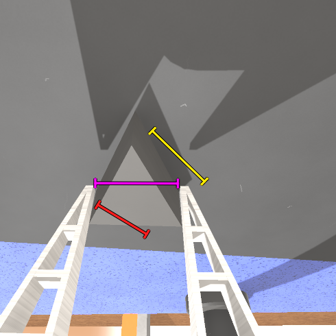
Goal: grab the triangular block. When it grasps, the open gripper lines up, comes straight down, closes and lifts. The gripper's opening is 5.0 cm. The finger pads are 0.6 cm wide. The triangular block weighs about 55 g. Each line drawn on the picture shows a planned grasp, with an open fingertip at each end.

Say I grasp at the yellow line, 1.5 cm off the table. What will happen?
The fingers miss it, and close on air.
